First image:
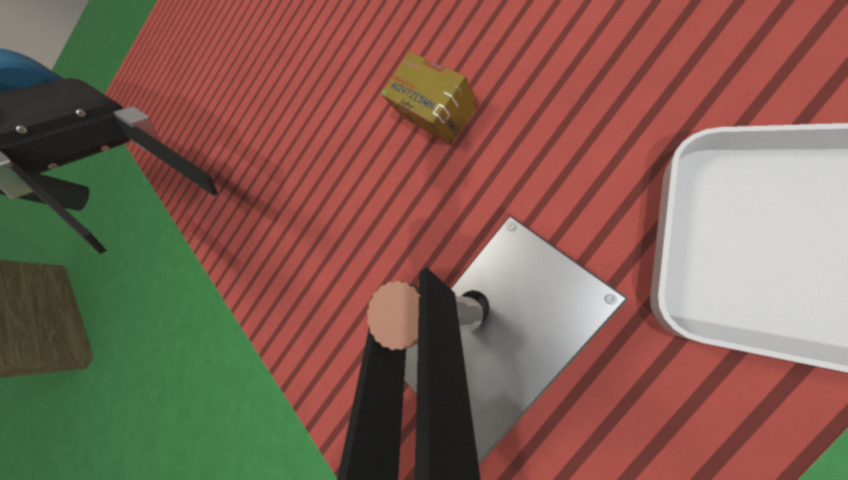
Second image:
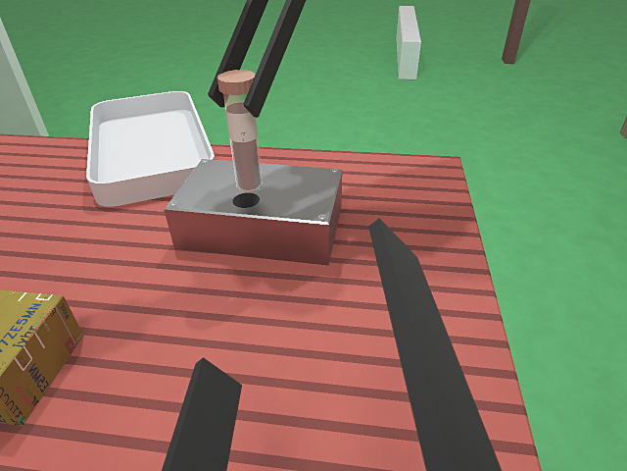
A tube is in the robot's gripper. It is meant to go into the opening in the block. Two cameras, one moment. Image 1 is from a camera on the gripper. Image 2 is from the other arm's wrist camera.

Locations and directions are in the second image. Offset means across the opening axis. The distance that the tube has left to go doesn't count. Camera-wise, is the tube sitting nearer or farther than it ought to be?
farther
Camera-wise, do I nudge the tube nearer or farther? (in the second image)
nearer
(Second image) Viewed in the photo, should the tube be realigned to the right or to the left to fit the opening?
Left
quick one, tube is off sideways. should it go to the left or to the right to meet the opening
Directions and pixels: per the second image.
to the left
